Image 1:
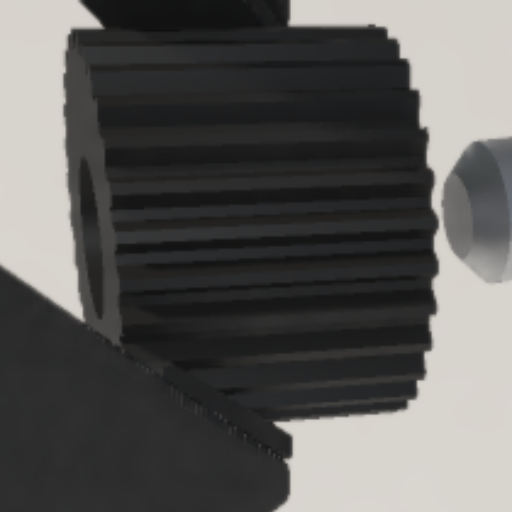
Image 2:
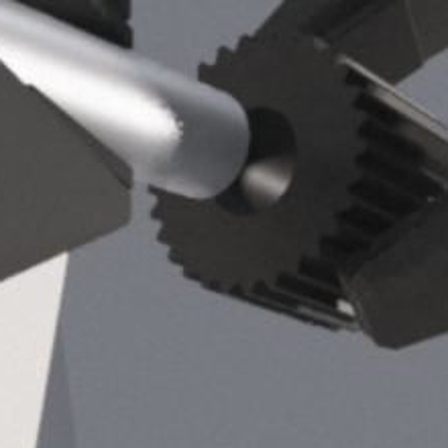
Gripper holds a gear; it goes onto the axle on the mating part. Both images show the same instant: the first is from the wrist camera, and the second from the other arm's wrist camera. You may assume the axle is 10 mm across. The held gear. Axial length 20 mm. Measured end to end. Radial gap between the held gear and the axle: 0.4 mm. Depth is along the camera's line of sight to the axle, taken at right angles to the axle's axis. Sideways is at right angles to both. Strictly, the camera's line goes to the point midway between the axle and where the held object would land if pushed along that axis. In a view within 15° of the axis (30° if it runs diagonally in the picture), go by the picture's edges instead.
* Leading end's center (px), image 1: (382,224)
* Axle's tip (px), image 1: (457,216)
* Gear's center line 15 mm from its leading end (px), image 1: (170,234)
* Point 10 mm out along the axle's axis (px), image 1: (324,234)
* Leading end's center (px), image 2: (251,161)
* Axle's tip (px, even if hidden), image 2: (216,148)
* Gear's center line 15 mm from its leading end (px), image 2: (333,201)
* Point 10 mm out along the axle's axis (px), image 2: (273,170)
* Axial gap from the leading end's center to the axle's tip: 0.0057 m
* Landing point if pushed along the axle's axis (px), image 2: (218,149)
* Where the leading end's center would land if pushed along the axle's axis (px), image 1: (457,214)
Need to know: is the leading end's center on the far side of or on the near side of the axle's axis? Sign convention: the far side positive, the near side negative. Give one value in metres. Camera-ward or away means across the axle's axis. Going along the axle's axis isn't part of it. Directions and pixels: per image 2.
-0.0002
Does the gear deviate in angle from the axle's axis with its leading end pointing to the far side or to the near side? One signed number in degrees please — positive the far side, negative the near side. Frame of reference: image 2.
4
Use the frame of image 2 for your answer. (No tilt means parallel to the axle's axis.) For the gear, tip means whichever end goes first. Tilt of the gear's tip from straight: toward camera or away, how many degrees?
Away, 4°
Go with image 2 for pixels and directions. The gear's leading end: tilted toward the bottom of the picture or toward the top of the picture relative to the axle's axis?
Up
